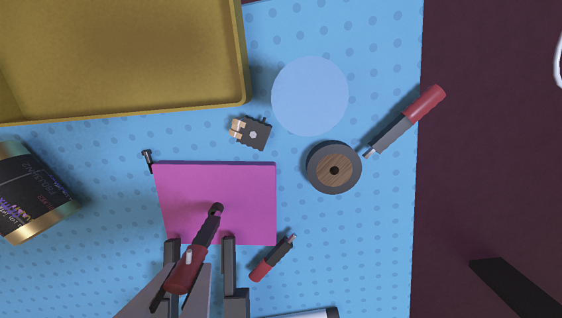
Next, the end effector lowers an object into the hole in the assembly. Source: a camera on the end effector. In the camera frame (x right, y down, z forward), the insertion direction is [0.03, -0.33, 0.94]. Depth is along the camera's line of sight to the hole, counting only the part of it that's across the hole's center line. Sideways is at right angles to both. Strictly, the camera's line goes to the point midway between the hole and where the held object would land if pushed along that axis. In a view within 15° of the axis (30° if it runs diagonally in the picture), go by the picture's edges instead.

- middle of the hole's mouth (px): (213, 214)
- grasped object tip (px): (218, 213)
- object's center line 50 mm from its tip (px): (192, 259)
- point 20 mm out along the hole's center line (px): (205, 229)
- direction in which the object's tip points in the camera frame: [0.03, -0.33, 0.94]
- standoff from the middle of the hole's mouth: 2.3 mm
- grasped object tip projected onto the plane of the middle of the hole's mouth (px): (219, 211)
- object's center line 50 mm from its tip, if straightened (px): (192, 259)
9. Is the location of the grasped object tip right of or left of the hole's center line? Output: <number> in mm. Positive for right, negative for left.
2.6
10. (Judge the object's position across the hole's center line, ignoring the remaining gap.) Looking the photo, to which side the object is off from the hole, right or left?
Right
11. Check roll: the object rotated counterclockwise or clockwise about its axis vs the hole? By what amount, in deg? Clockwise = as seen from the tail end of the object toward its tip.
Can't tell exactly from this view: probably between 19.0° clockwise and 26.0° counterclockwise. A closer look or another angle would help.
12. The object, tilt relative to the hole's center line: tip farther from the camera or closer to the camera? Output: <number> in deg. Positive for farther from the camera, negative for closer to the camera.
0.0
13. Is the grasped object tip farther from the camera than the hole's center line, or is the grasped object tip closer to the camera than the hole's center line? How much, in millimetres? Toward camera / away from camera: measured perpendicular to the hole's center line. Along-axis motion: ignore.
closer, 4.9 mm
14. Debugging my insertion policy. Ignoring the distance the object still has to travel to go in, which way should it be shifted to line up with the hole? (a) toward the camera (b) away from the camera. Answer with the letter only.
b
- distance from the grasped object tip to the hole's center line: 5.6 mm
